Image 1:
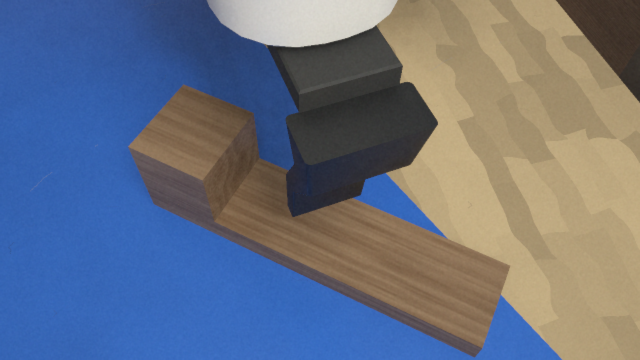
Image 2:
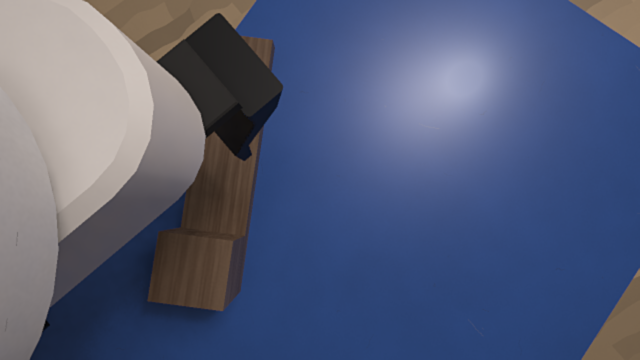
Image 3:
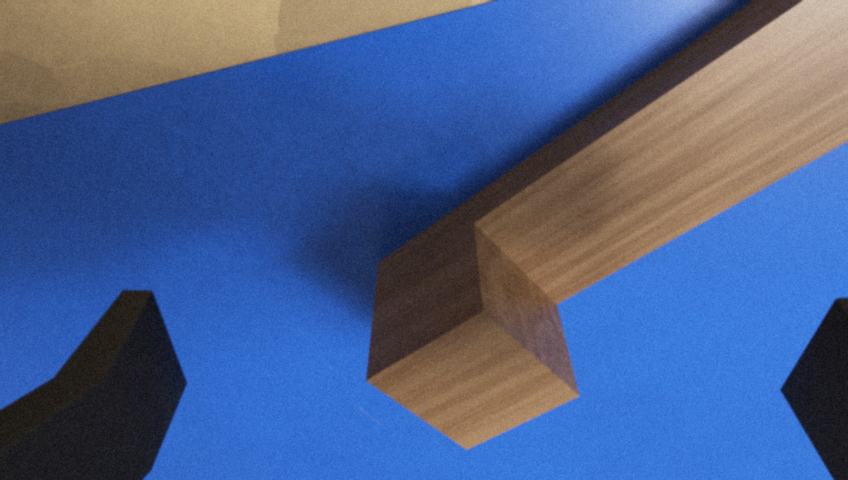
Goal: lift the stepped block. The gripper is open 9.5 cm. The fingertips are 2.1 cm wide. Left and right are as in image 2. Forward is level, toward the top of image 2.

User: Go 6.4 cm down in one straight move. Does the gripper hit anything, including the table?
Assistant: Yes.
